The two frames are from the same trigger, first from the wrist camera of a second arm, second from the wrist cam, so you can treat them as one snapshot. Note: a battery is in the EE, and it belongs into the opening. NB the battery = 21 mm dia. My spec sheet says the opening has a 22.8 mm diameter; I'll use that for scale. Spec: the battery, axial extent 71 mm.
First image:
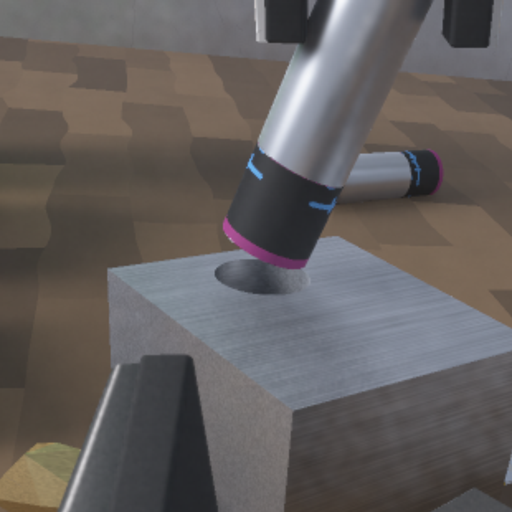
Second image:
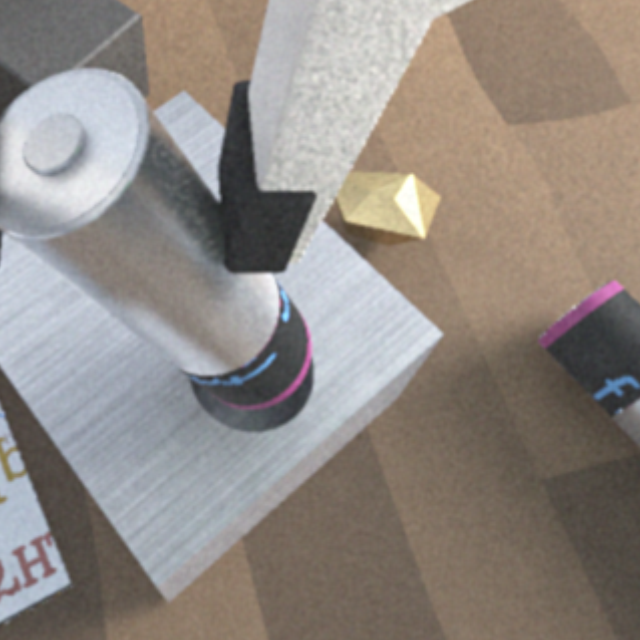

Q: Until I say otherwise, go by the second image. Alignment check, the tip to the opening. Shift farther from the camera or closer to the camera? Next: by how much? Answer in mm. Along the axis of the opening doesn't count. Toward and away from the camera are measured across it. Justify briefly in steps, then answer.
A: The second image: tip at (252,349), opening at (250,368)
The first image: tip at (264,245), opening at (262,276)
Let g be the gap along the axis, d the offset away from the second image's camera, and s the offset to the right in the second image
s ≈ -0.2 mm
In the second image it looks 3.3 mm out along the axis: 0.3 g + 0.95 d = 3.3
In the first image it looks 6.9 mm out along the axis: 0.93 g - 0.34 d + 0.09 s = 6.9
Solving: g = 7.8 mm, d = 1.0 mm
Final answer: 1.0 mm closer
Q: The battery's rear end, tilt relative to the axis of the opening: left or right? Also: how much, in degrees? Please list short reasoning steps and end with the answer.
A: Tip at (252,349)
50 mm back along its center line: (134,227)
If it were straight, that would be at (272,213)
The difference has a component of 134.8 px left
At about 8.13 px/mm, that's 134.8 / 8.13 = 16.6 mm
Its rear end leans asin(16.6 / 50) = 19° that way, so its tip points right
Final answer: 19 degrees left
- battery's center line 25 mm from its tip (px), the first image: (310,143)
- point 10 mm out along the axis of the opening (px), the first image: (265,234)
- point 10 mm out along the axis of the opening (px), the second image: (253,350)
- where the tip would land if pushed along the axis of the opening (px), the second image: (250,363)
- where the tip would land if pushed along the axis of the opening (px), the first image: (262,277)
